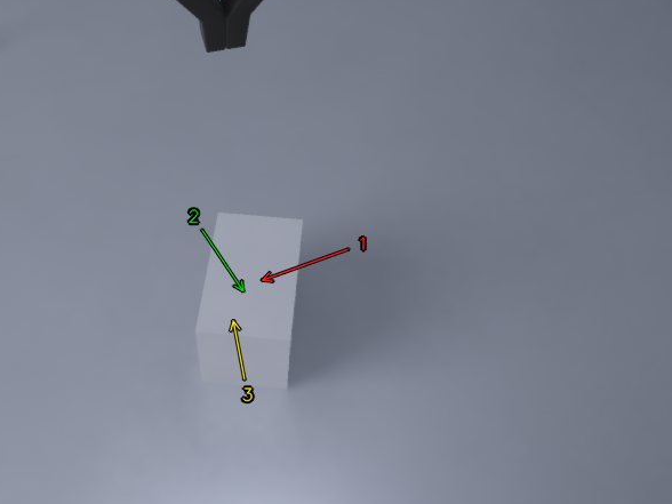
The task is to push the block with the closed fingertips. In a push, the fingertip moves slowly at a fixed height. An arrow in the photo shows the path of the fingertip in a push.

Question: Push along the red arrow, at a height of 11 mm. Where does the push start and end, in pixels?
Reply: From (348, 249) to (262, 280)

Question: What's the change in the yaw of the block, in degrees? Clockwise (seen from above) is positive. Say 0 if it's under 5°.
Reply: -38
